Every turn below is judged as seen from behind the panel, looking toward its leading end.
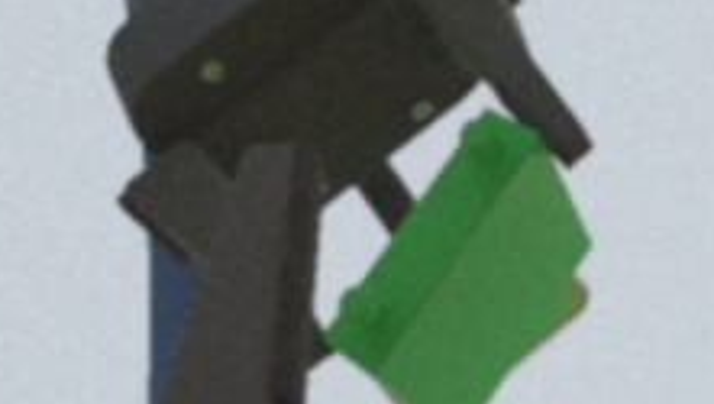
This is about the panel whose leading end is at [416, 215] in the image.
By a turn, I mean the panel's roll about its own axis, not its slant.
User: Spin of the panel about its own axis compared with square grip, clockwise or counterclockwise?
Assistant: Clockwise
